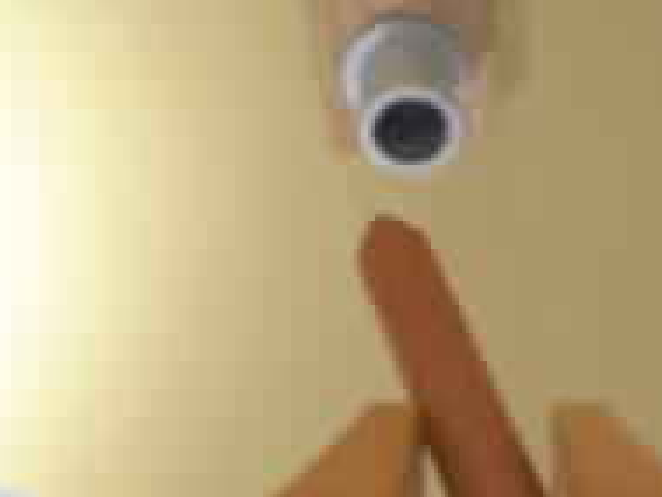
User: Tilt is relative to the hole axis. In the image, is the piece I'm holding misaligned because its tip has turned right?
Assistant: No
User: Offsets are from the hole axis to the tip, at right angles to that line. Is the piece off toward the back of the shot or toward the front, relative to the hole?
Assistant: Toward the back
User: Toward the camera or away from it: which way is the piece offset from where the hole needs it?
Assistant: Away
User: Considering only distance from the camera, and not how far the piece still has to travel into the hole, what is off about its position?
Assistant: It is too far from the camera
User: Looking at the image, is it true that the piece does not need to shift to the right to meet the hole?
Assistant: No
